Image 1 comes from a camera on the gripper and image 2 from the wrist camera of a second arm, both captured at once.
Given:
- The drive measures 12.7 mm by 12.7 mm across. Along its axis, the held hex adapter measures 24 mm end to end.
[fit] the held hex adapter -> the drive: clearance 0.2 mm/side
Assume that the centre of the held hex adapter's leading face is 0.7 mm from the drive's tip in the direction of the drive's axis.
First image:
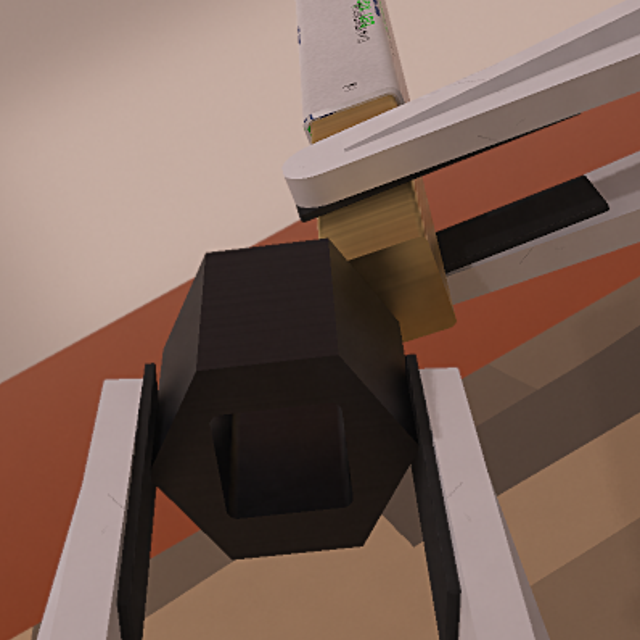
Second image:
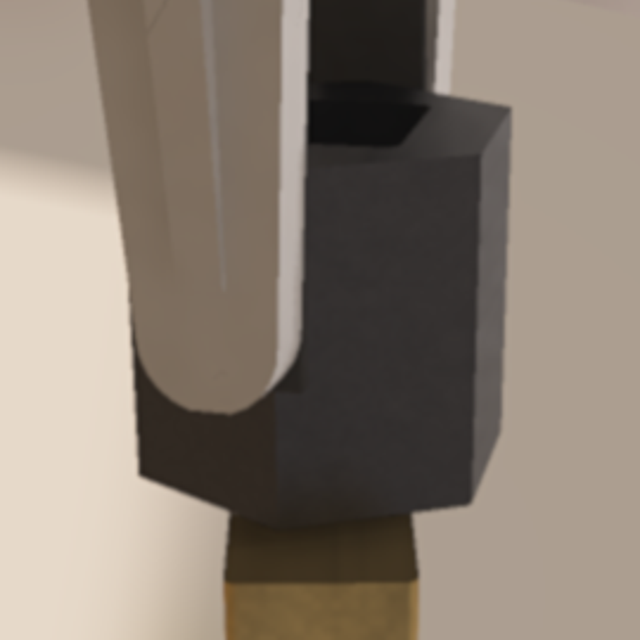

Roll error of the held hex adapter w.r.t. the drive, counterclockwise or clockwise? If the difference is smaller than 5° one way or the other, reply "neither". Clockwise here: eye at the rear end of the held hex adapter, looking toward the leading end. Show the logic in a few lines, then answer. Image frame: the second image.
Across its leading end, its midline runs from [166, 444] to [487, 469]
Matched to the drive, that would run from [159, 458] to [488, 455]
So it's rolled about 13° clockwise
So: Clockwise
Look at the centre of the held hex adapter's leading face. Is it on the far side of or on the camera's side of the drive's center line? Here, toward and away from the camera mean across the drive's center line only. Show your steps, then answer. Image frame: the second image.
The second image: leading end at [324, 456], drive at [320, 542]
The first image: leading end at [280, 334], drive at [389, 298]
Let g be the gap along the axis, d the offset away from the second image's camera, and s the offset to the right in the second image
s ≈ 0.3 mm
In the second image it looks 6.2 mm out along the axis: 0.91 g + 0.42 d = 6.2
In the first image it looks -13.1 mm across the axis (right is positive): -0.98 d - 0.18 s = -13.1
Solving: g = 0.7 mm, d = 13.3 mm
So: Far side
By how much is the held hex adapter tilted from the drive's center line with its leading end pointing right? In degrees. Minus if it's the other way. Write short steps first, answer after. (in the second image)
Leading end at [324, 456]
20 mm back along its center line: [322, 184]
If it were straight, that would be at [322, 184]
The difference has a component of 0.0 px right
At about 14.65 px/mm, that's 0.0 / 14.65 = 0.0 mm
Its rear end leans asin(0.0 / 20) = 0° that way
So: 0
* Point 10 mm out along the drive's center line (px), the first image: [397, 344]
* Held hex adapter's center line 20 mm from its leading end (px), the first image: [282, 436]
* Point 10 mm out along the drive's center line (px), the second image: [319, 401]
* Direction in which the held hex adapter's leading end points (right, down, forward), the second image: [0.01, 0.90, 0.44]
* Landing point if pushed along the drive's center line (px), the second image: [324, 466]
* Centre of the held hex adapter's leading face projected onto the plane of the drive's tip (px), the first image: [280, 331]
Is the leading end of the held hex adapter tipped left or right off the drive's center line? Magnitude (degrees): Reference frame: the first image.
0°
